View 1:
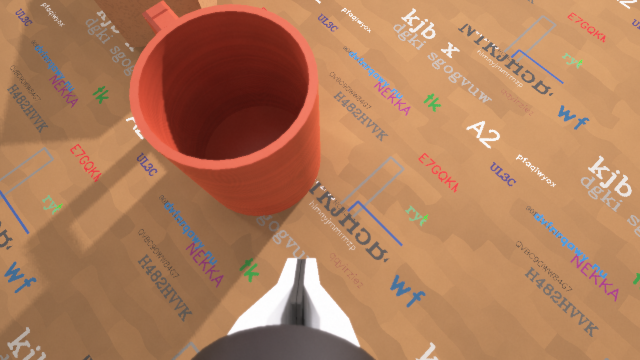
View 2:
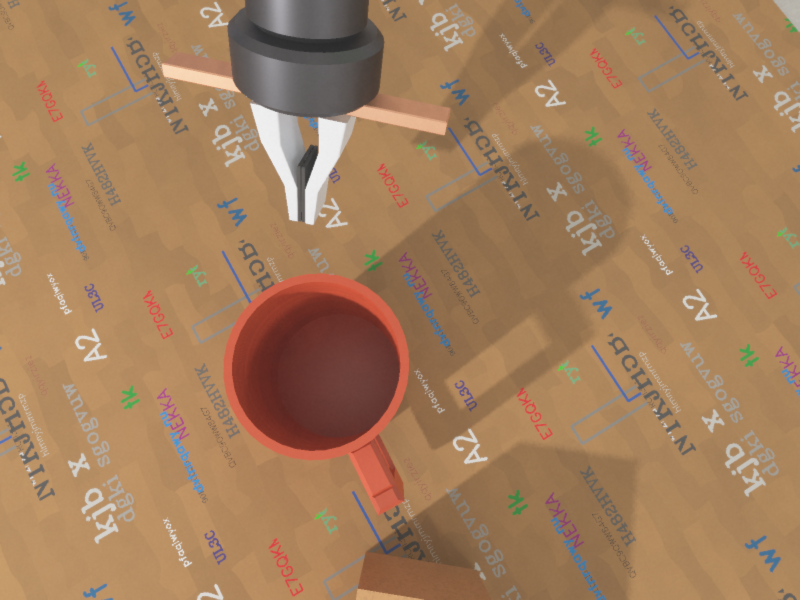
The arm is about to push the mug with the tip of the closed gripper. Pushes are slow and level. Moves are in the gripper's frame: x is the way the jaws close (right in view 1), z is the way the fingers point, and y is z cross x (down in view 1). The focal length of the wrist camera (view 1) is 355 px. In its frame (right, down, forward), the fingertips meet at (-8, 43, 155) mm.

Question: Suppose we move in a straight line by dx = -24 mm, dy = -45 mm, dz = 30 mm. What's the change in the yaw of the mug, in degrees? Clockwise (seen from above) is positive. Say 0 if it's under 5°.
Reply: 0
